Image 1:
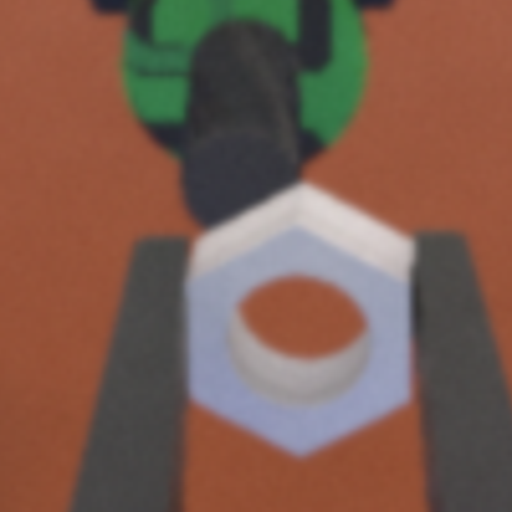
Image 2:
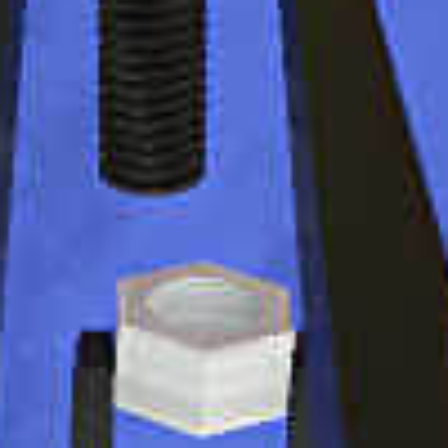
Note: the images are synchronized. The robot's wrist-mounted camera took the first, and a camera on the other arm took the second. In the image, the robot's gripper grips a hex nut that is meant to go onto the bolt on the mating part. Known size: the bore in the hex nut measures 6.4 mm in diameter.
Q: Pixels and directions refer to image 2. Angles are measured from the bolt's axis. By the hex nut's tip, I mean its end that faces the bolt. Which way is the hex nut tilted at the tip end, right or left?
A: Right

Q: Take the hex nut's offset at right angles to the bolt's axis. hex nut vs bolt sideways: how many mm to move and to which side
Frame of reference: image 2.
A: 2.9 mm, left

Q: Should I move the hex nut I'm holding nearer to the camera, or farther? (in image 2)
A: I should move it nearer.

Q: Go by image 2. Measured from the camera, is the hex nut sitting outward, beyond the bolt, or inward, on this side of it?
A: Outward
